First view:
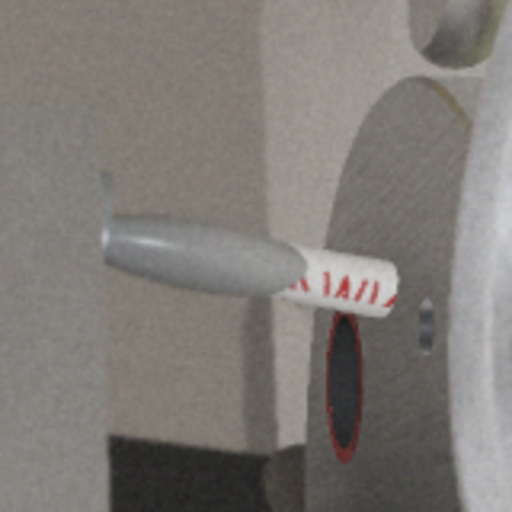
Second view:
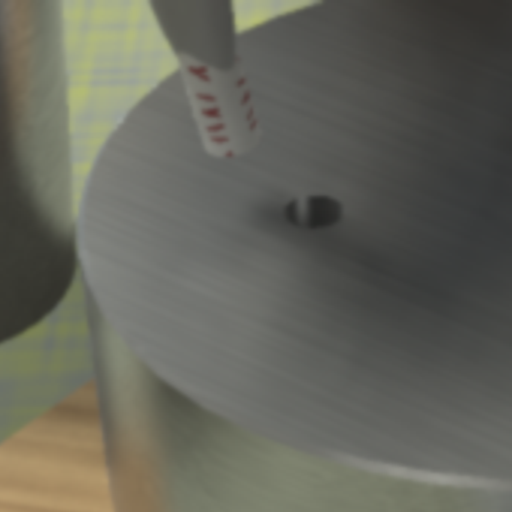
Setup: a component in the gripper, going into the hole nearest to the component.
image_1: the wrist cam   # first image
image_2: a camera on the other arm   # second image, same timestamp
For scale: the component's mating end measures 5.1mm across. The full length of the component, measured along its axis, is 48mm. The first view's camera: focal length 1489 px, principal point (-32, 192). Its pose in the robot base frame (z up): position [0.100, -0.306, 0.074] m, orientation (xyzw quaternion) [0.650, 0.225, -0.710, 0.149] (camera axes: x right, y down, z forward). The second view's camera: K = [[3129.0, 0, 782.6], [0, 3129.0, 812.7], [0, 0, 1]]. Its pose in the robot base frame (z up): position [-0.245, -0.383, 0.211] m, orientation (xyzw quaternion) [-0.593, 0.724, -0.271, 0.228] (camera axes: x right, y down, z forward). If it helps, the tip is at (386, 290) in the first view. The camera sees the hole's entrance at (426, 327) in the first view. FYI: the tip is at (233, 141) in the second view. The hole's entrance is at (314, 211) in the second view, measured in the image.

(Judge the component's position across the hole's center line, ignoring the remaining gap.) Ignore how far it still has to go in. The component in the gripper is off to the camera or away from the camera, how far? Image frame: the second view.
Away from the camera, 3.5 mm.

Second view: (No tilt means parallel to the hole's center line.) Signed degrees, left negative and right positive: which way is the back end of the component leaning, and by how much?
-10.3°

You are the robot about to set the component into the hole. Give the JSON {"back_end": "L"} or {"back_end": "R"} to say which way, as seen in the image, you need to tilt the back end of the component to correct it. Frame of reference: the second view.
{"back_end": "R"}
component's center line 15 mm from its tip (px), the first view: (222, 259)
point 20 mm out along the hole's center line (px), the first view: (209, 320)
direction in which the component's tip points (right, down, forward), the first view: [0.98, 0.18, 0.07]
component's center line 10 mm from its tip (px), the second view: (203, 43)
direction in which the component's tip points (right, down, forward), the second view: [0.13, 0.69, 0.71]
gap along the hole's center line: 5.4 mm
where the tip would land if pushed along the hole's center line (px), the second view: (237, 193)
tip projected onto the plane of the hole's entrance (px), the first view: (448, 292)

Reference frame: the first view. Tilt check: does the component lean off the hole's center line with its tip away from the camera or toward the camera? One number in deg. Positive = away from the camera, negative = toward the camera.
6.0

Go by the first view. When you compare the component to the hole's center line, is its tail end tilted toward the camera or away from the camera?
toward
